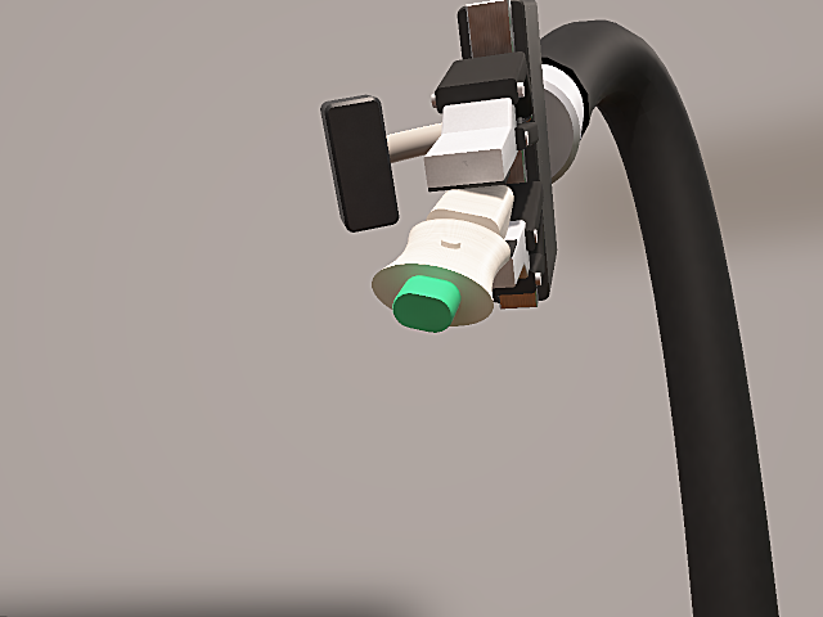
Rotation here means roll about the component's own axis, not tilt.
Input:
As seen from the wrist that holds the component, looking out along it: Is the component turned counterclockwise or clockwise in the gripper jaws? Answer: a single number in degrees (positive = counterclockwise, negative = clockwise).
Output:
16
